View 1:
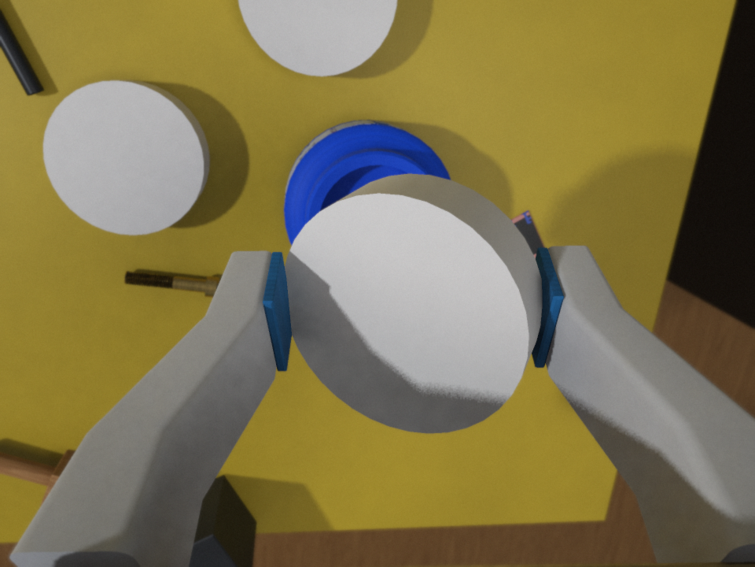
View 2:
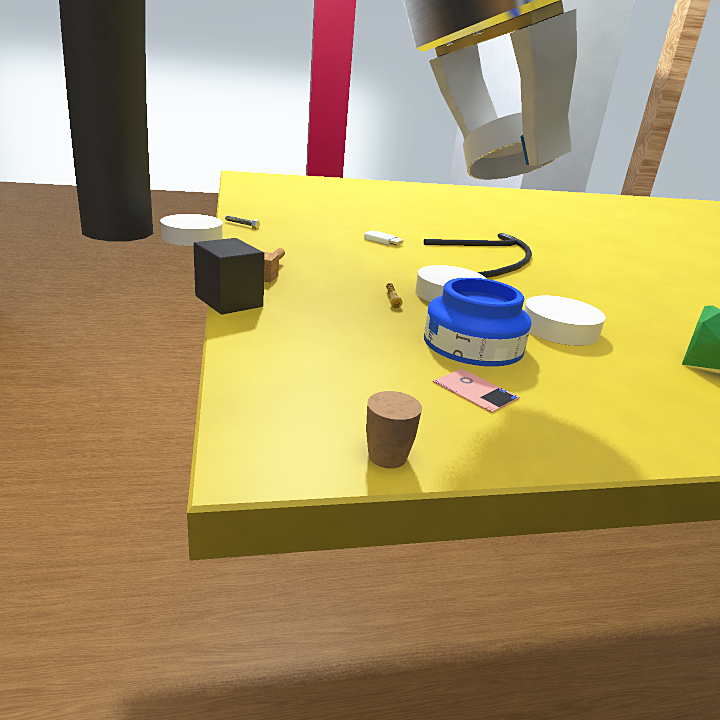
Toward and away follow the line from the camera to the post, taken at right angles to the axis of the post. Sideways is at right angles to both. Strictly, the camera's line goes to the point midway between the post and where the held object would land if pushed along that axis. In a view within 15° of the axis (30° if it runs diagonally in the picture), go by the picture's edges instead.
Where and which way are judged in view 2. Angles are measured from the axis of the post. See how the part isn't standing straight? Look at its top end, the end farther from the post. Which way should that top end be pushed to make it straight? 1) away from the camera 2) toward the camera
2
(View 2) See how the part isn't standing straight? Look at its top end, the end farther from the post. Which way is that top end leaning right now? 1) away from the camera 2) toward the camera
1
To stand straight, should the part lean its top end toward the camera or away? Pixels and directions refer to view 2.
toward
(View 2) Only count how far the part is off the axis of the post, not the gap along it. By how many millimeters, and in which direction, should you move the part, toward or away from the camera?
1.7 mm toward the camera
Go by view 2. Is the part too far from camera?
Yes
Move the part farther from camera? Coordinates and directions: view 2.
No
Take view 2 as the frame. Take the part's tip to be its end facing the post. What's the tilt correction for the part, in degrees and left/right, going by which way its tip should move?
20° left
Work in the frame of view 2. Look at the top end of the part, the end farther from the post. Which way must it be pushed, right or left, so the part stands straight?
Right
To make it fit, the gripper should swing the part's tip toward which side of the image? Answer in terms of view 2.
Left
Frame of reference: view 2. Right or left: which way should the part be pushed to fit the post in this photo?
It should be pushed to the left.
